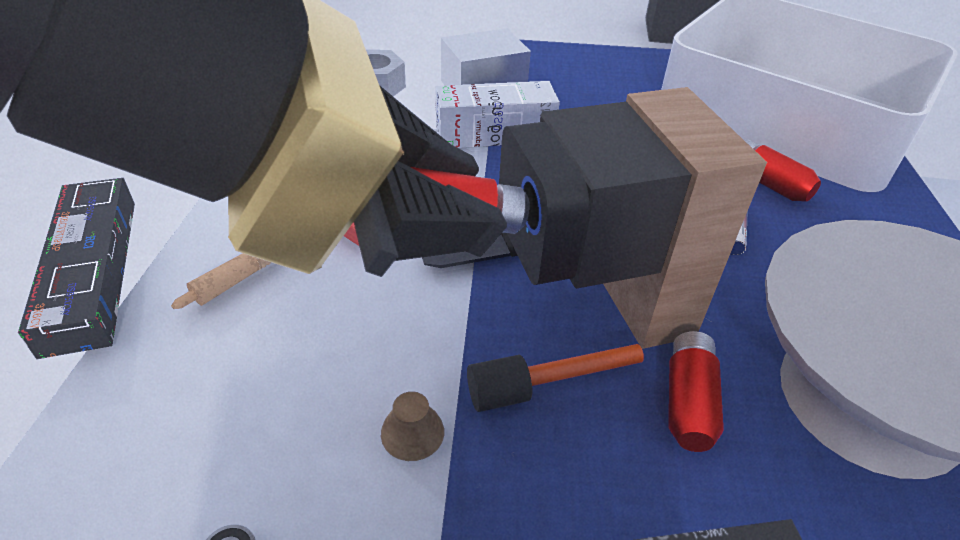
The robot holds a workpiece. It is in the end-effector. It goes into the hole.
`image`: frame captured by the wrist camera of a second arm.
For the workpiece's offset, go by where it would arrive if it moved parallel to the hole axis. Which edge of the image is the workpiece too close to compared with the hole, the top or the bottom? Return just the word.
bottom
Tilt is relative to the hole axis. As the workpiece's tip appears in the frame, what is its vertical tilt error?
Tip tilted down
